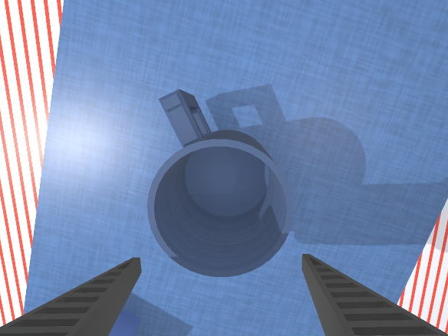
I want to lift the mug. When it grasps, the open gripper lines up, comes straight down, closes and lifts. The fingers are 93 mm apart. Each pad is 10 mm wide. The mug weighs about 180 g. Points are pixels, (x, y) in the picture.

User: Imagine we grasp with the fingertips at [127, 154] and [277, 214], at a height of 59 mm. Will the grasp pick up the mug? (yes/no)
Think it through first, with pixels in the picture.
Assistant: Way in: a finger hits the mug at [287, 221].
Answer: no
